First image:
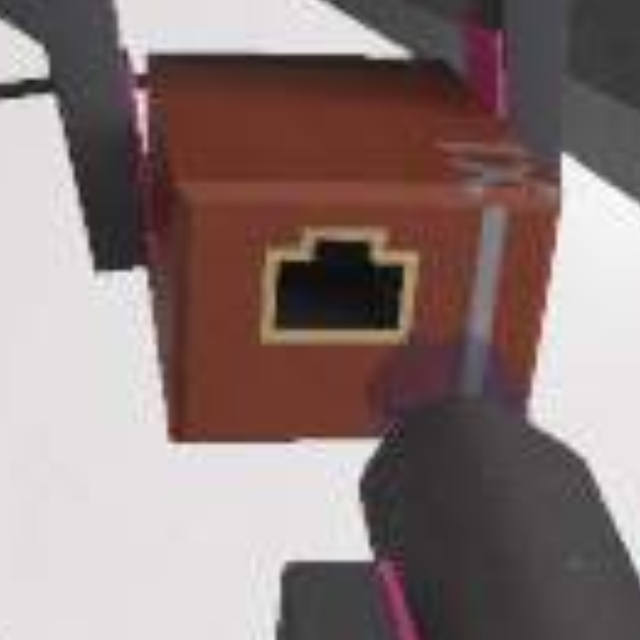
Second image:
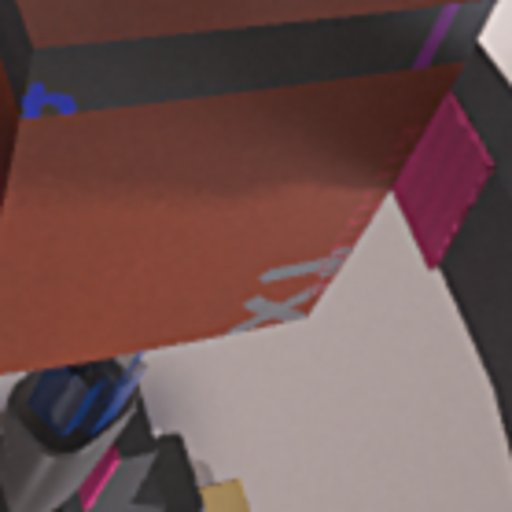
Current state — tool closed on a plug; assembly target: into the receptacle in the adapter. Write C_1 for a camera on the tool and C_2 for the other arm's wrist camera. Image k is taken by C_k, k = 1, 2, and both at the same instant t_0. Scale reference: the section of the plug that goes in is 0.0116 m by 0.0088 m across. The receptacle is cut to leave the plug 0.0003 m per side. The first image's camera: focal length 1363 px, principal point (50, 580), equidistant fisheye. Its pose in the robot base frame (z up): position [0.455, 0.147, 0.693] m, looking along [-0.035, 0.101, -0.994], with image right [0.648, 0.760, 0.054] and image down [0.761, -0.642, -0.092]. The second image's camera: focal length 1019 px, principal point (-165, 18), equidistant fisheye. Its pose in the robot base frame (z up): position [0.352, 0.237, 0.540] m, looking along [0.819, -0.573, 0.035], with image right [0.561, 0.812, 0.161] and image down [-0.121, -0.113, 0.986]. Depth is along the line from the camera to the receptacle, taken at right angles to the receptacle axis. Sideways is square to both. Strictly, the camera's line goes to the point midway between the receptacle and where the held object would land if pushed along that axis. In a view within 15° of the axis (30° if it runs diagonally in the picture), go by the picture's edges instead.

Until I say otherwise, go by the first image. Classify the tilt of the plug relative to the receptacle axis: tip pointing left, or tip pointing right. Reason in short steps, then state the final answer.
Tip at (441, 387)
30 mm back along its center line: (520, 615)
If it were straight, that would be at (543, 612)
The difference has a component of 22.4 px left
At about 15.0 px/mm, that's 22.4 / 15.0 = 1.5 mm
Its back end leans asin(1.5 / 30) = 3° that way, so its tip points right
Answer: Right

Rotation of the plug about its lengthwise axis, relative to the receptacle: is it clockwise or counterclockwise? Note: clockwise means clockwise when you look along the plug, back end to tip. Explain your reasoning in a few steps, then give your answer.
Across its tip, its midline runs from (410, 425) to (472, 347)
Matched to the receptacle, that would run from (434, 432) to (447, 340)
So it's rolled about 29° clockwise
Answer: Clockwise
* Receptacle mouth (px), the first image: (339, 296)
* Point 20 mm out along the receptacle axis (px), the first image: (382, 401)
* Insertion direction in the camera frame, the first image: [0.00, -0.61, 0.80]
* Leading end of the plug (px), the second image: (104, 345)
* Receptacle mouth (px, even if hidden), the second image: (88, 273)
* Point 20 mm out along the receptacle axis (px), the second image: (57, 359)
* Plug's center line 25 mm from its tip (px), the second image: (57, 426)
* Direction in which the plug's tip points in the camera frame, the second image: [0.04, -0.72, -0.69]
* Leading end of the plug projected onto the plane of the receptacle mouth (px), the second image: (138, 266)
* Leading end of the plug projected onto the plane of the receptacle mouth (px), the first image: (396, 295)
